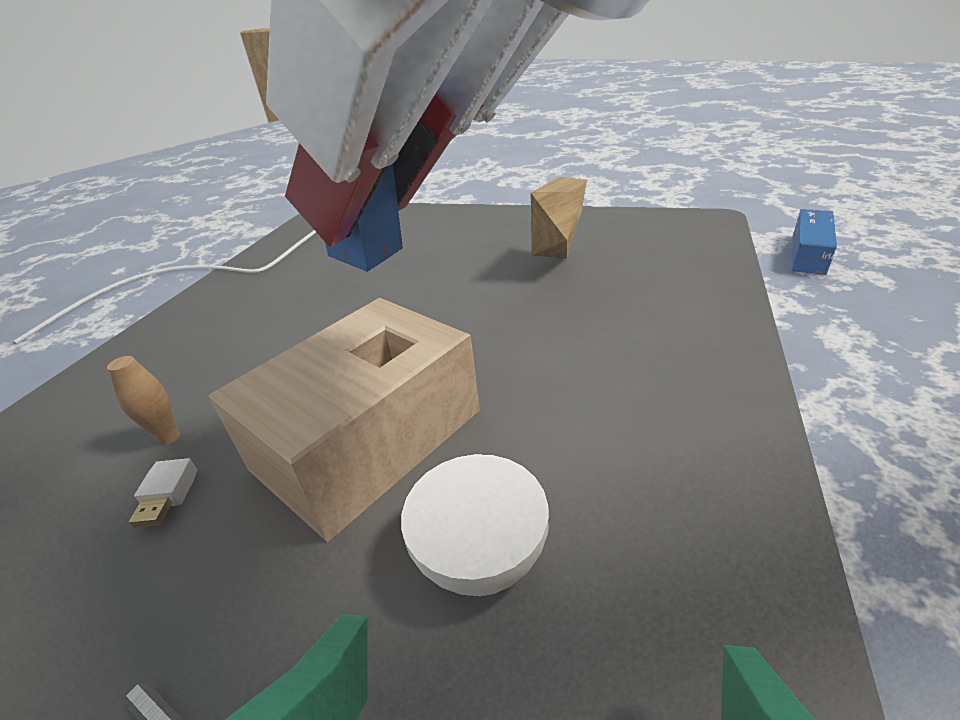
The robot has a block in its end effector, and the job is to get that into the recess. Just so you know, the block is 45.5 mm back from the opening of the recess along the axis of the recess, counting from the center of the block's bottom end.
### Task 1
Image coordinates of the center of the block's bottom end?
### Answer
[366, 254]

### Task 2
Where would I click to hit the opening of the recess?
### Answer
[381, 345]

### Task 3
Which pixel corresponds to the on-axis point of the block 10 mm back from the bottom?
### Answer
[362, 231]

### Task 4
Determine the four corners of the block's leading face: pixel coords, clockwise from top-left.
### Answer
[331, 257], [365, 237], [400, 250], [367, 272]

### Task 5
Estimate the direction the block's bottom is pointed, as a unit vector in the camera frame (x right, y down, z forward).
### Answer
[0.01, 0.74, 0.68]

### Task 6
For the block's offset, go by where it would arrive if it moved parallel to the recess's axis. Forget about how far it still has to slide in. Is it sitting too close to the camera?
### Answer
Yes

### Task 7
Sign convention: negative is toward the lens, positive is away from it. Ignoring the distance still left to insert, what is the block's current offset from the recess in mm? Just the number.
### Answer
-2.3

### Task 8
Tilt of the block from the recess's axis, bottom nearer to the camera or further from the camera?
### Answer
further

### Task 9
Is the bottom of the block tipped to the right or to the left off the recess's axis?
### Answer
left

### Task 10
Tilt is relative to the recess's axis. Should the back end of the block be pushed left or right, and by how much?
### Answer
Left, 3°

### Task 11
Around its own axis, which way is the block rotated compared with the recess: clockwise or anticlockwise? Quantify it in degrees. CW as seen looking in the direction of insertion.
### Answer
anticlockwise, 6°
